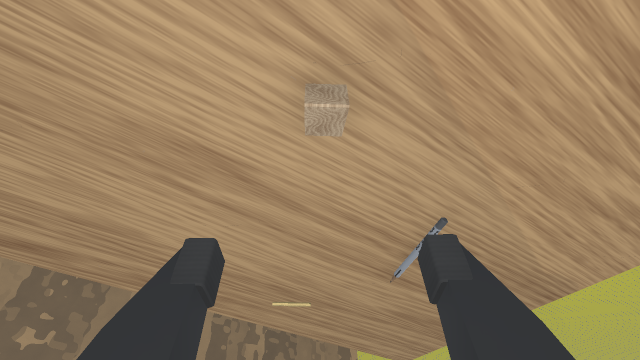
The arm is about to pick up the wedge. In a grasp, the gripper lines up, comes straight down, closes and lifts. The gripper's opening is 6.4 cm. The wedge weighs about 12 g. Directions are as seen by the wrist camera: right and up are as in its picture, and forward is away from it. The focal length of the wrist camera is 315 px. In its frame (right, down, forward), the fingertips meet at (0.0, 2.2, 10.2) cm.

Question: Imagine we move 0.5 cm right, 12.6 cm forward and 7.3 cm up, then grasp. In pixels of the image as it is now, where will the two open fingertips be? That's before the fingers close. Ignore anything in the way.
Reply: (283, 110) and (371, 109)

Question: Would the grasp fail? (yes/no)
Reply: no

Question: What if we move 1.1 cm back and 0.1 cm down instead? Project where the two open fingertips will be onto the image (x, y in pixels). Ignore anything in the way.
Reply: (210, 261) and (432, 257)

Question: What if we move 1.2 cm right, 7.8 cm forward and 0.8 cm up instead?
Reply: (285, 204) and (397, 203)
